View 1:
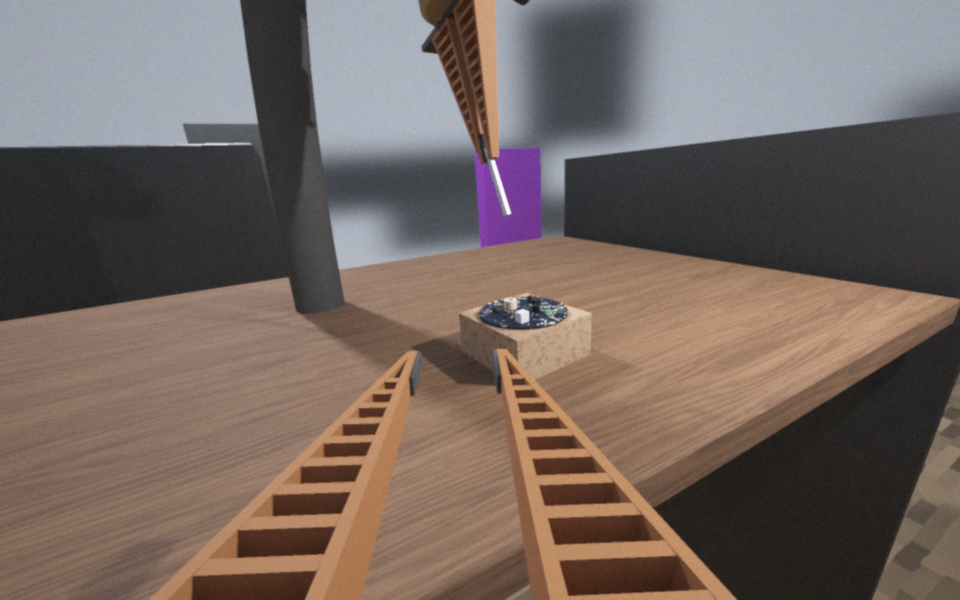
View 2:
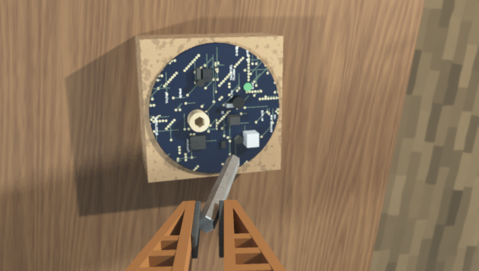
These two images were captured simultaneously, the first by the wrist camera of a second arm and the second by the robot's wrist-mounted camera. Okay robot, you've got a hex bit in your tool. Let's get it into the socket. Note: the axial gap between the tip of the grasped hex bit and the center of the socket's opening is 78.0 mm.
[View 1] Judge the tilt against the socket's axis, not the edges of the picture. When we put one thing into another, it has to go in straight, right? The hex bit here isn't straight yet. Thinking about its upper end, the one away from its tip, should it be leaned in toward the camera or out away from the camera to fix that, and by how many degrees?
In toward the camera, 17.9 degrees.
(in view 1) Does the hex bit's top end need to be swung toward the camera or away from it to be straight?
The top end needs to be swung toward the camera.
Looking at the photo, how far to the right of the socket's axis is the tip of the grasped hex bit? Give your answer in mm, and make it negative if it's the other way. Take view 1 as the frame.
1
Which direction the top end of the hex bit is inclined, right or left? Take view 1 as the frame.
It is inclined to the left.
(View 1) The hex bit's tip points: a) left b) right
b
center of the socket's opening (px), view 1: (510, 299)
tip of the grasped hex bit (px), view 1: (507, 215)
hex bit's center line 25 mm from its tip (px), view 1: (499, 188)
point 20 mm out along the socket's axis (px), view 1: (509, 279)
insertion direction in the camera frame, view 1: [0.06, 0.95, 0.31]
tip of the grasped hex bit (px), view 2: (233, 160)
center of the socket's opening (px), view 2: (199, 122)
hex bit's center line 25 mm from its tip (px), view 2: (224, 181)
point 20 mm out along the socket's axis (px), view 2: (206, 130)
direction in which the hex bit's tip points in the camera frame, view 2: [0.13, -0.28, 0.95]
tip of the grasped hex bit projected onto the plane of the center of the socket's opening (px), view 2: (199, 121)
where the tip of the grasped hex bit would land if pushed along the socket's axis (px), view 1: (510, 299)
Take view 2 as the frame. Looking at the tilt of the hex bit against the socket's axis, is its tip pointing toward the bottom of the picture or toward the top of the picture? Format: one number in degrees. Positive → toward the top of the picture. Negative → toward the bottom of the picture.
1.0
